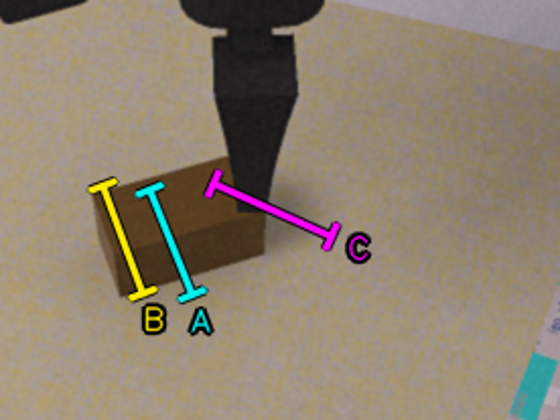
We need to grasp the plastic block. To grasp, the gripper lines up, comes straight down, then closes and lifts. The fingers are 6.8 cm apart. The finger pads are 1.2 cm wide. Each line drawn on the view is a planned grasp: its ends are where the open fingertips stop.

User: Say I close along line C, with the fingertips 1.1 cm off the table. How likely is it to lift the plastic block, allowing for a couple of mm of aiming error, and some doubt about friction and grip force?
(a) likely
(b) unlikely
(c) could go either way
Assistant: b
